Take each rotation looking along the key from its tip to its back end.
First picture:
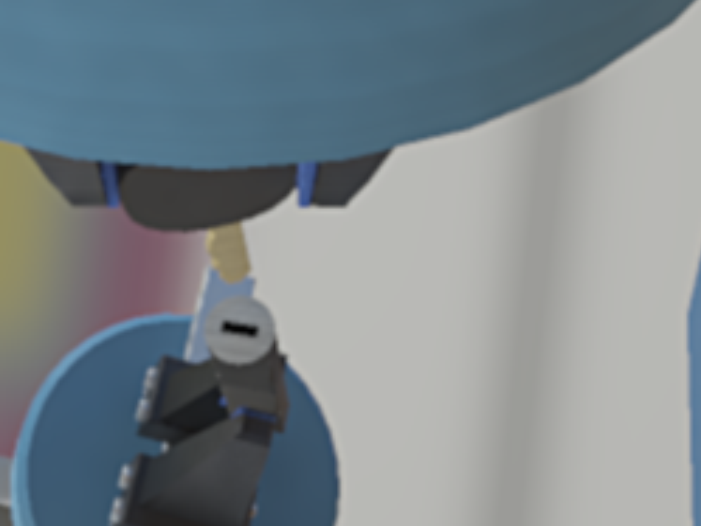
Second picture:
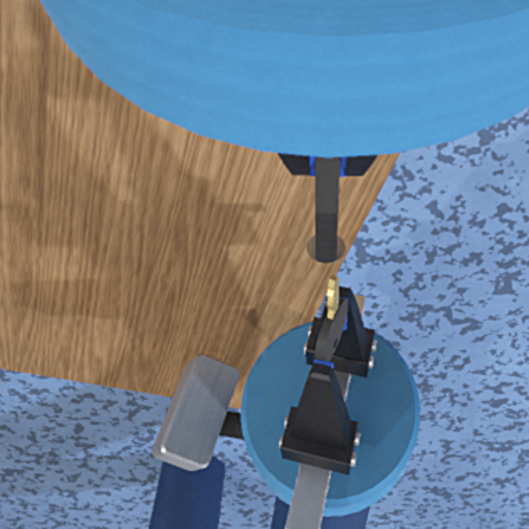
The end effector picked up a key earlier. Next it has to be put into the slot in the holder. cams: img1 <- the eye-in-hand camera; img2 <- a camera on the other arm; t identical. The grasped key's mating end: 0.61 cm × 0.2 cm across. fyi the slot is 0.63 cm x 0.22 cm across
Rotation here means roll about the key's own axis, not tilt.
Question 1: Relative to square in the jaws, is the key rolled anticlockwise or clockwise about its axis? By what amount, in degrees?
Clockwise, 10 degrees
